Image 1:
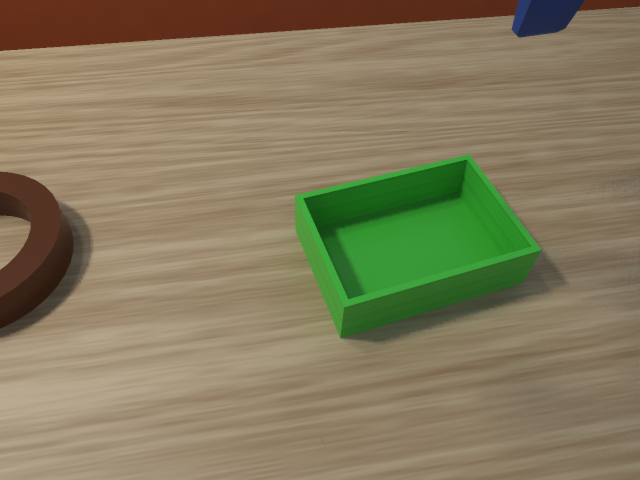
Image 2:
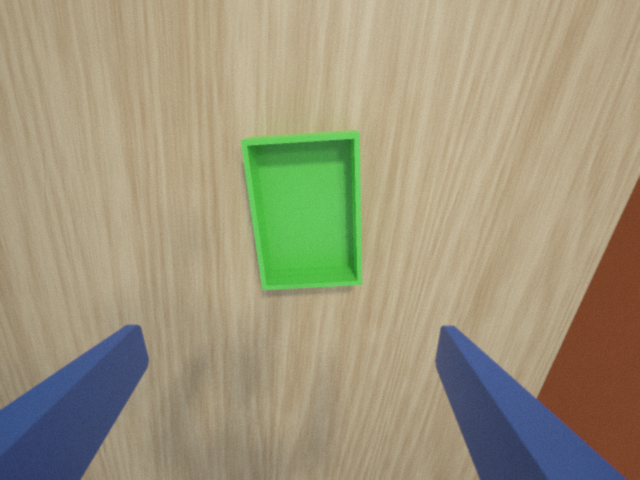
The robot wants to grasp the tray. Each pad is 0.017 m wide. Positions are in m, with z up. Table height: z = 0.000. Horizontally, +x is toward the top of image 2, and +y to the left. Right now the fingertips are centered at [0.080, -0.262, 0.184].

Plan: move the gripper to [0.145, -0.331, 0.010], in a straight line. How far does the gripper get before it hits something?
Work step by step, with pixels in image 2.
Path of the gripper's tip: [291, 343] to [398, 123]
Height above the table: 0.184 m to 0.010 m
After 0.172 m, a finger hits the tray at [318, 140].
Answer: About 0.172 m

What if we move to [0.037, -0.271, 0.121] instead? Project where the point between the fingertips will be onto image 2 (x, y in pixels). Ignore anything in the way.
[318, 331]

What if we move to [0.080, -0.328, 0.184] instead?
[488, 344]

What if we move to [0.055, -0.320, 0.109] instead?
[404, 292]

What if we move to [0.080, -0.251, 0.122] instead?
[280, 262]
